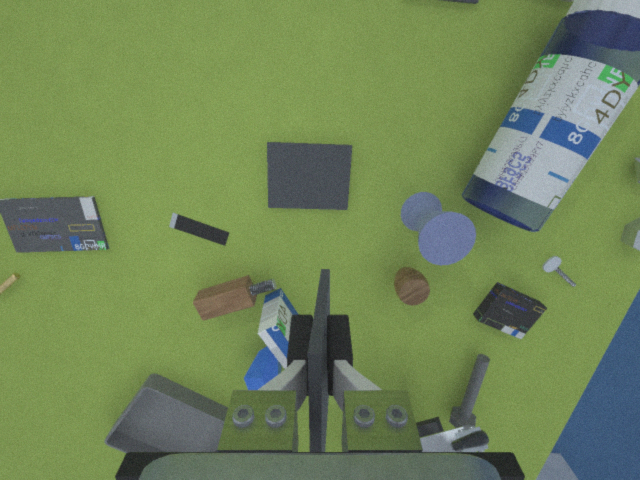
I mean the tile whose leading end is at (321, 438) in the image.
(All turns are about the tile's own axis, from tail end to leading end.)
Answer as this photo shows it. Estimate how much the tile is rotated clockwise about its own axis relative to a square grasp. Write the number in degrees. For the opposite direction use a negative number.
4

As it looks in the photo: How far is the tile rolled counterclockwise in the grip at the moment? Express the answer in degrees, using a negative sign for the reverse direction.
-4

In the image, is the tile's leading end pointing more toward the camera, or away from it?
Away

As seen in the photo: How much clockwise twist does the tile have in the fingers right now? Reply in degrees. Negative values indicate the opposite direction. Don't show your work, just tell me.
4

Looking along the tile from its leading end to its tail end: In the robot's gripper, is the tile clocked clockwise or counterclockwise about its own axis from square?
Counterclockwise
